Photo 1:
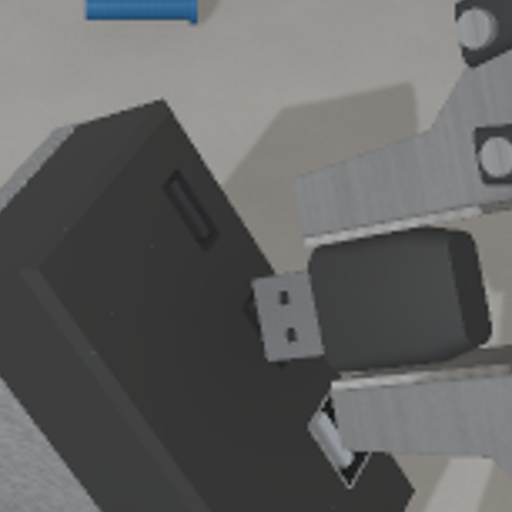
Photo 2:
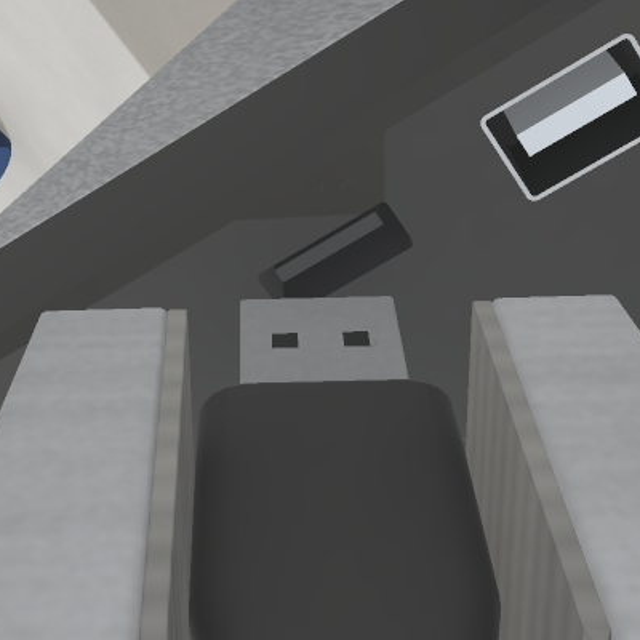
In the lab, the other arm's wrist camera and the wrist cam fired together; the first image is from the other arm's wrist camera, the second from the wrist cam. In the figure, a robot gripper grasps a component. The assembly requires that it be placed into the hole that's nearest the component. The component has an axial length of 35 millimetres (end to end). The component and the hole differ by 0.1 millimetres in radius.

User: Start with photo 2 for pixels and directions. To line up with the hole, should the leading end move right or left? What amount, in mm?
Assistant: right, 2 mm
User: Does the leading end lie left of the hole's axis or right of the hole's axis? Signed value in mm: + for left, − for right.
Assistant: 2
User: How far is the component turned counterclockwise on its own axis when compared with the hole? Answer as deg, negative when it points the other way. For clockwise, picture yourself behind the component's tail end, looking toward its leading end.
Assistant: -32
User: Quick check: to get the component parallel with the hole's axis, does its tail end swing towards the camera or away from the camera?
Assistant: towards
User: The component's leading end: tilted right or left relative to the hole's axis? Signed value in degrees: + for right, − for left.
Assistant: 1
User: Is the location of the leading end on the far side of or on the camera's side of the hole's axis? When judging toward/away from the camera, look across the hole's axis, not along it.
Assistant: far side
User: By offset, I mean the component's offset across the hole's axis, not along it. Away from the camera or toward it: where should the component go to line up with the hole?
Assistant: Toward it
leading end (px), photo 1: [268, 318]
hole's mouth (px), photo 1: [268, 329]
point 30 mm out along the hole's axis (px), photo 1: [439, 306]
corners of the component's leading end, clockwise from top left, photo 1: [250, 280], [271, 275], [287, 356], [266, 362]
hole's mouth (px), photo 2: [335, 260]
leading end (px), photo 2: [316, 320]
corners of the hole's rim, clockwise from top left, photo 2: [255, 276], [385, 200], [415, 244], [287, 318]
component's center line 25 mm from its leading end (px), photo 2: [339, 561]
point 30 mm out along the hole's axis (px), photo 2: [375, 520]
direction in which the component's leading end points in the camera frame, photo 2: [-0.01, -0.39, 0.92]
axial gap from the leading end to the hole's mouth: 3 mm
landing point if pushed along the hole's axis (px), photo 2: [313, 297]
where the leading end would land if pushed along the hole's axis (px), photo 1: [251, 321]
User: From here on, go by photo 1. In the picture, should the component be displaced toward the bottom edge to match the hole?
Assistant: Yes
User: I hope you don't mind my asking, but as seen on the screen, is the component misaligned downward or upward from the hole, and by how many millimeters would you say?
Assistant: Upward, 2 mm
